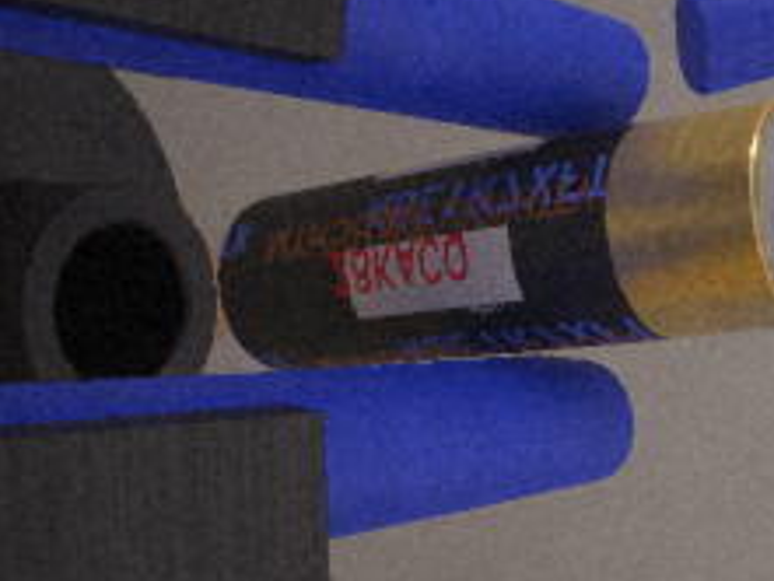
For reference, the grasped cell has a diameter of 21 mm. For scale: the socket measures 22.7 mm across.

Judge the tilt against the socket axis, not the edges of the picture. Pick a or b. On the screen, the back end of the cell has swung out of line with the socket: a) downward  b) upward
b
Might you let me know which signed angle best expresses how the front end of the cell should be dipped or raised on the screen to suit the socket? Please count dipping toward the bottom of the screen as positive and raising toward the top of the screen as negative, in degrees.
-9°
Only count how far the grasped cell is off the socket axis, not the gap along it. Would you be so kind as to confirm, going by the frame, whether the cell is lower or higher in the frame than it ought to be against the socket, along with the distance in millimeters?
Higher, 5.4 mm
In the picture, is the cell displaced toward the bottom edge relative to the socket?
No
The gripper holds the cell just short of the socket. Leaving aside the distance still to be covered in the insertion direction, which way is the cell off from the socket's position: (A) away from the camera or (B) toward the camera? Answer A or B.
A
